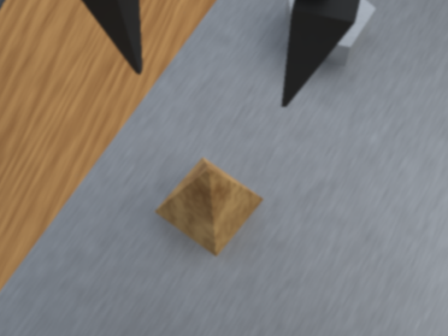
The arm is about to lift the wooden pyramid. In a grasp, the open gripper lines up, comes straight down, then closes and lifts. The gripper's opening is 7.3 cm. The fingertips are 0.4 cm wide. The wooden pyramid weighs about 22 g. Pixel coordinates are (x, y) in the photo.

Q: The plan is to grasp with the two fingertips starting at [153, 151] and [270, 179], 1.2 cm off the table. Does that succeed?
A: No
